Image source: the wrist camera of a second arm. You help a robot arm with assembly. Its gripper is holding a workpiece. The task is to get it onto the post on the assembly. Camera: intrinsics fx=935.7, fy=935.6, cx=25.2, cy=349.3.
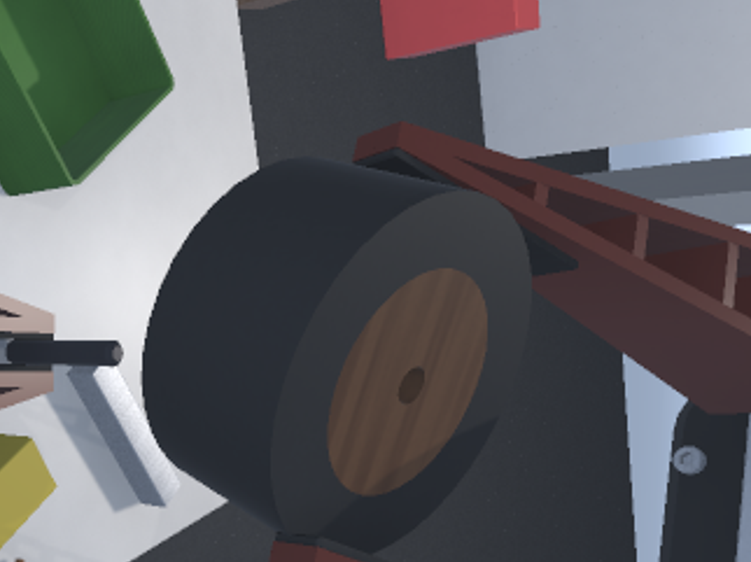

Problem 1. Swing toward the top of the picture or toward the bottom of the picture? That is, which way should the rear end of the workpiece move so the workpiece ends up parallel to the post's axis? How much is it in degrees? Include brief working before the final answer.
Leading end at (270, 326)
20 mm back along its center line: (400, 381)
If it were straight, that would be at (421, 324)
The difference has a component of 57.1 px toward the bottom of the picture
At about 8.78 px/mm, that's 57.1 / 8.78 = 6.5 mm
Its rear end leans asin(6.5 / 20) = 19° that way, so its leading end points toward the top of the picture
Answer: 19° up

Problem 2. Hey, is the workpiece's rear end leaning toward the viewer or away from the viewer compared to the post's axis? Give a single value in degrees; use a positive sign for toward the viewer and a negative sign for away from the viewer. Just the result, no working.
7

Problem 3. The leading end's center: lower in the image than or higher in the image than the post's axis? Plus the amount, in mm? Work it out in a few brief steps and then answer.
Leading end at (270, 326), post at (118, 353)
Gap along the axis ≈ 31.3 mm
Pushed straight on, it lands at (95, 328)
Its miss has a component of 24.9 px toward the top of the picture
Scale that way ≈ 6.38 px/mm
Offset = 24.9 / 6.38 = 3.9 mm
Answer: 3.9 mm higher

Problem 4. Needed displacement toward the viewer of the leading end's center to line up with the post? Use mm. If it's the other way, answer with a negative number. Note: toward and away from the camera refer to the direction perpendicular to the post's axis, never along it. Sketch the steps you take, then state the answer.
Leading end at (270, 326), post at (118, 353)
Gap along the axis ≈ 31.3 mm
Pushed straight on, it lands at (95, 328)
Its miss has a component of 23.0 px toward the viewer
Scale that way ≈ 4.36 px/mm
Offset = 23.0 / 4.36 = 5.3 mm
Answer: -5.3

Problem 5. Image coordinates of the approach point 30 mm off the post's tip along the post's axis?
(283, 355)

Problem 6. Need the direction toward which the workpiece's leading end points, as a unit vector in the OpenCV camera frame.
[-0.54, -0.33, 0.77]

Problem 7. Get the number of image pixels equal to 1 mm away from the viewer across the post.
4.3

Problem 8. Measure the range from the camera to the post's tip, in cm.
14.9 cm

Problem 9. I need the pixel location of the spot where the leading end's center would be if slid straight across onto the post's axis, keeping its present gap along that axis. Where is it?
(292, 355)
